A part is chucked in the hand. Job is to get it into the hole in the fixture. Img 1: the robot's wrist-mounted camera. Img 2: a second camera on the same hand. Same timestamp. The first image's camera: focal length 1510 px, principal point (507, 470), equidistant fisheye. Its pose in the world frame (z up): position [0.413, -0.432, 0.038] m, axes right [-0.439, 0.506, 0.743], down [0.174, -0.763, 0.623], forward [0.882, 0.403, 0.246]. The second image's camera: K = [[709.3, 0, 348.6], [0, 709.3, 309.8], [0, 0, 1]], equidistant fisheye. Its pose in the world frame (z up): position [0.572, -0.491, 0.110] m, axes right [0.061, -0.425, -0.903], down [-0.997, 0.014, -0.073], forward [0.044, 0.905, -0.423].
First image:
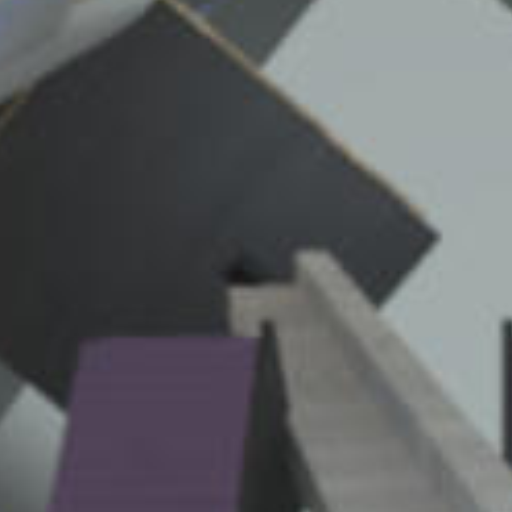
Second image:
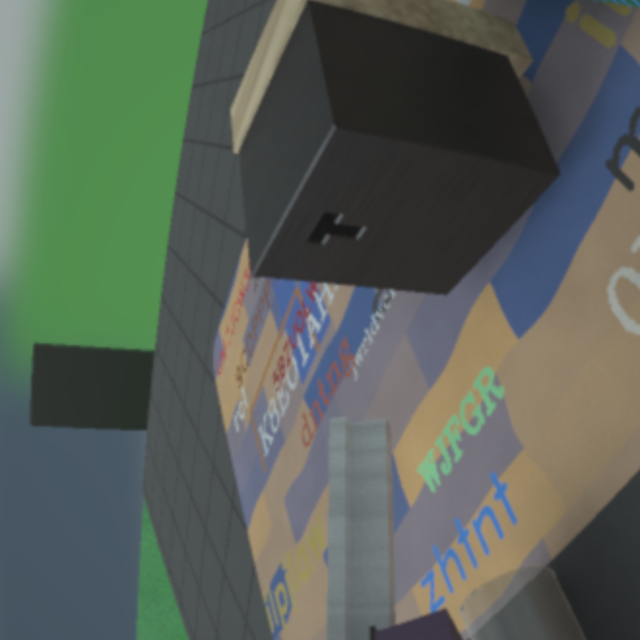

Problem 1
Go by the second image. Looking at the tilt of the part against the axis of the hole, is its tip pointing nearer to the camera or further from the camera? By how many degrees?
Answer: further, 4°
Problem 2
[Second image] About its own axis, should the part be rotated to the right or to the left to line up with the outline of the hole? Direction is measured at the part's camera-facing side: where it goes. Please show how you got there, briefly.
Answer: Across its tip, its midline runs from (338, 428) to (388, 422)
Matched to the hole, that would run from (338, 421) to (386, 429)
So it's rolled about 42° to the left
So: right
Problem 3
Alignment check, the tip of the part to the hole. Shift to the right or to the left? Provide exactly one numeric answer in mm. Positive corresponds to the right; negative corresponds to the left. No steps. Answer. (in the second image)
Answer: 2.2
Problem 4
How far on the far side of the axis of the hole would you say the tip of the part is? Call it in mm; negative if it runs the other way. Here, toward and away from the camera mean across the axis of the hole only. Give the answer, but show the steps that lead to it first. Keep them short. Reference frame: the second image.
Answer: Tip at (363, 425), hole at (338, 231)
Gap along the axis ≈ 43.1 mm
Pushed straight in, it lands at (330, 243)
Its miss has a component of 11.2 px further from the camera
Scale that way ≈ 2.62 px/mm
Offset = 11.2 / 2.62 = 4.3 mm
So: 4.3
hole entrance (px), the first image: (262, 292)
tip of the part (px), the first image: (278, 302)
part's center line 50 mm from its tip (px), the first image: (362, 448)
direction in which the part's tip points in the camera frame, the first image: [-0.26, -0.31, 0.91]
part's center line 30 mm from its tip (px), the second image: (364, 578)
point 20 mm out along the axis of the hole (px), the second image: (353, 310)
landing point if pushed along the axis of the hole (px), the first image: (285, 263)
